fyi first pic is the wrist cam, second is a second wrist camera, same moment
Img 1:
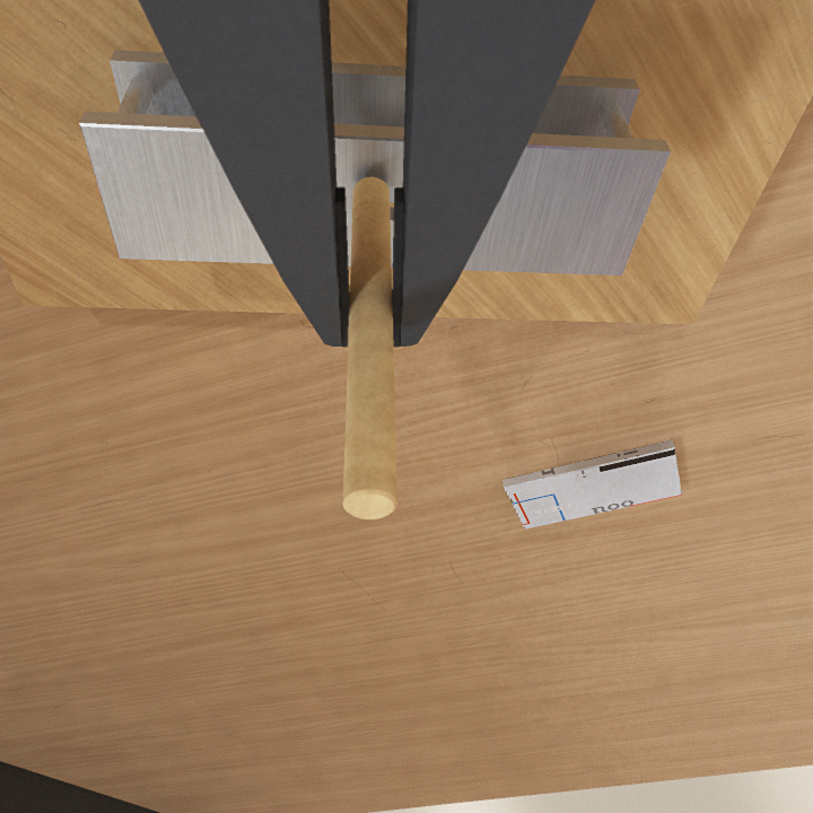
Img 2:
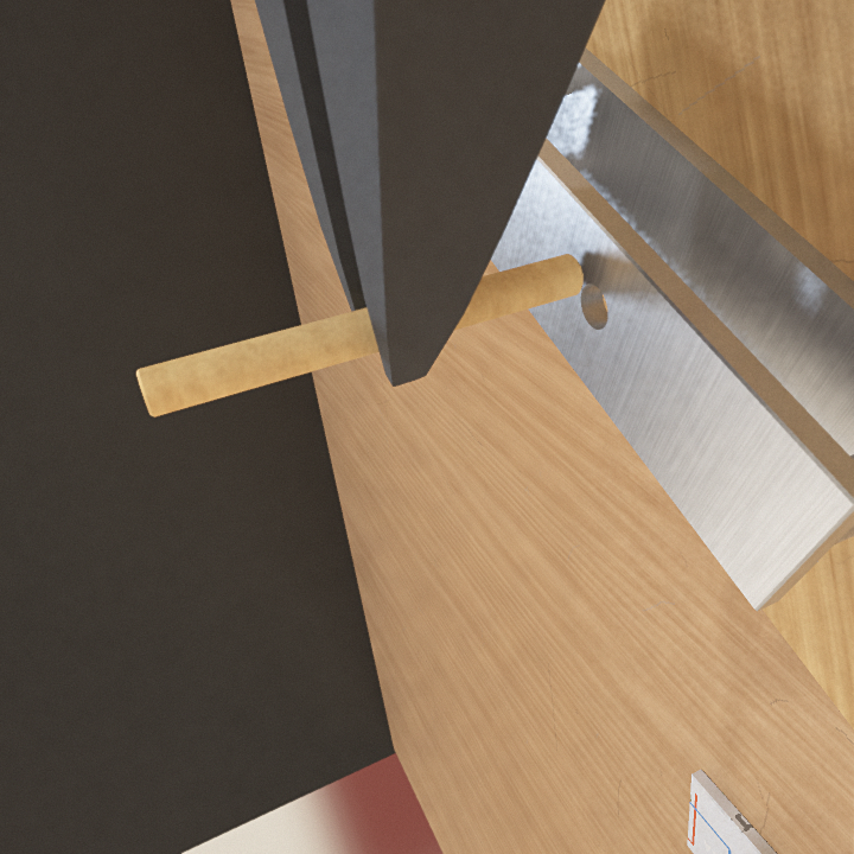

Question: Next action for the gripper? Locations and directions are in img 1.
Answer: Shift the held part 4.8 mm right and 4.6 mm away from the camera. Then slide it straight in.
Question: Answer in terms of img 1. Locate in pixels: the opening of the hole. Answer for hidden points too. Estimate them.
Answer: (395, 204)
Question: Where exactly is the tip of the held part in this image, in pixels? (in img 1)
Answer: (371, 191)
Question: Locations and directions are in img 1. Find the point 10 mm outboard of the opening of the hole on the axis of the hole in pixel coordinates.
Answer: (396, 233)
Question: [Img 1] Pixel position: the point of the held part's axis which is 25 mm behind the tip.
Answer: (371, 271)
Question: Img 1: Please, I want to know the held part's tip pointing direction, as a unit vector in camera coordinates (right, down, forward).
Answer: [-0.03, -0.77, 0.64]
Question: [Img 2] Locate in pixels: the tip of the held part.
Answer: (572, 274)
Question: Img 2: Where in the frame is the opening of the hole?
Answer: (594, 307)
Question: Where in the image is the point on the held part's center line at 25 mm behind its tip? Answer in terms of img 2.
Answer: (445, 309)
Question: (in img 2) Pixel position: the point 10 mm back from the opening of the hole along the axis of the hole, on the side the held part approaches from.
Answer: (545, 321)
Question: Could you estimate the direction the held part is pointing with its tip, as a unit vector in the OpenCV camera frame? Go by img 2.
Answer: [0.91, -0.30, 0.29]
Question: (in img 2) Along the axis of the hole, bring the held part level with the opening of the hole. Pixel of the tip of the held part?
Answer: (583, 270)
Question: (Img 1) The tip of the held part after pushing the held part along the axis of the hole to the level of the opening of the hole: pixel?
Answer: (371, 185)
